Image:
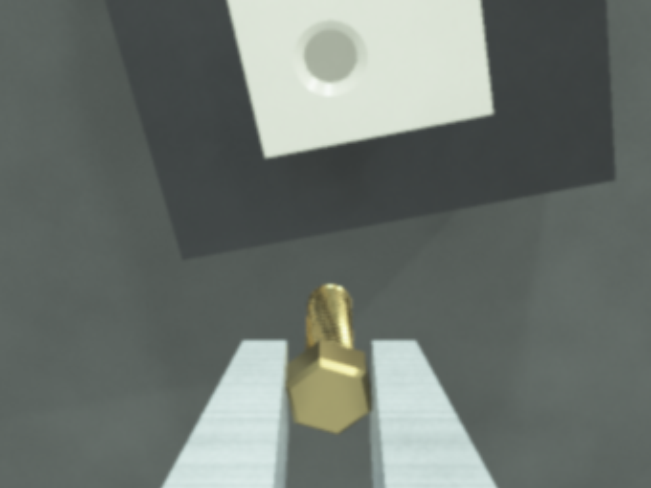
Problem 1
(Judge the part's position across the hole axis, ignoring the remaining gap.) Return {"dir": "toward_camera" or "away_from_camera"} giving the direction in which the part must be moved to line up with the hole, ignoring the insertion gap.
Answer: {"dir": "toward_camera"}
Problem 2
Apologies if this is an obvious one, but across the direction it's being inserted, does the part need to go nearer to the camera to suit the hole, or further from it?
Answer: nearer
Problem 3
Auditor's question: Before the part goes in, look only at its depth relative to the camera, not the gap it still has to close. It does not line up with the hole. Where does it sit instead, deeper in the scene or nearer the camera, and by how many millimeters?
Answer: Deeper in the scene, 39.1 mm
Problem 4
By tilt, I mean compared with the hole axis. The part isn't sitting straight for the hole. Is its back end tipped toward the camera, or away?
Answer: Away
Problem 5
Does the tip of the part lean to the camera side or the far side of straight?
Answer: It leans to the camera side, by 2°.
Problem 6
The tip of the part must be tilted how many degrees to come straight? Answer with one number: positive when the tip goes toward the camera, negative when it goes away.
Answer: -2°
